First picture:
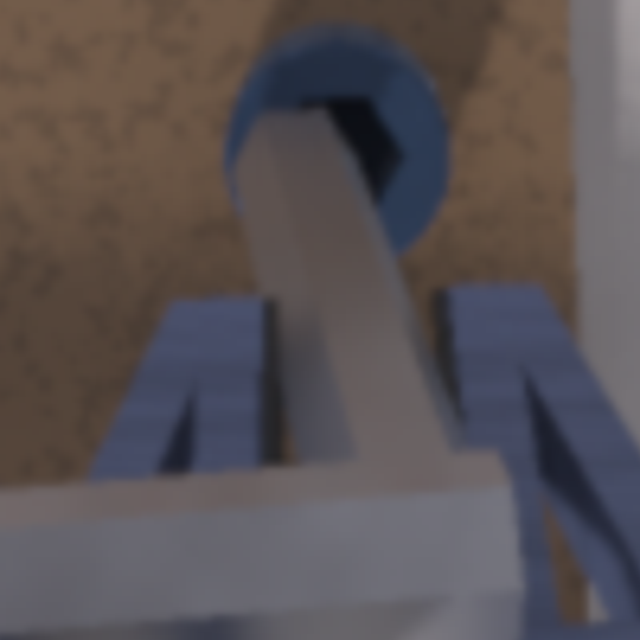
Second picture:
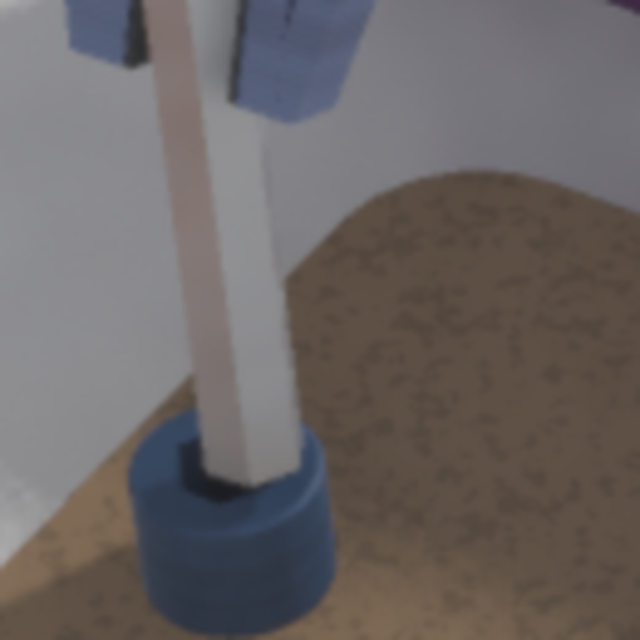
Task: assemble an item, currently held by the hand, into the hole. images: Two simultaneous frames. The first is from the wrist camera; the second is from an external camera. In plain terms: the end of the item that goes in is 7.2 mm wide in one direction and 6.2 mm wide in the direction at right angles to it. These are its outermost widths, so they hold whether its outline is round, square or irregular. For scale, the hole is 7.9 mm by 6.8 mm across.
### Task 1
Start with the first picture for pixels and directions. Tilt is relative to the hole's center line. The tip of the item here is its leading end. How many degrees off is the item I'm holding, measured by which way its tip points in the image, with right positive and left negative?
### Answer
-6°
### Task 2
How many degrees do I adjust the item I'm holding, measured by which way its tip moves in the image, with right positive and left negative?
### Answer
6°
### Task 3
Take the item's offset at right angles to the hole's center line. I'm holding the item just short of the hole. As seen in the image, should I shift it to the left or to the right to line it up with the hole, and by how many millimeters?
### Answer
To the right, 2.6 mm
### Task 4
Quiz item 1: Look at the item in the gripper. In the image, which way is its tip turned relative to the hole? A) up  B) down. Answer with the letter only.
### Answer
A
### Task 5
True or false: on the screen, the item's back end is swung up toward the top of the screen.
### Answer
False
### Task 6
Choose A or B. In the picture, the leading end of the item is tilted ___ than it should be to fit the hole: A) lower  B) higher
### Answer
B
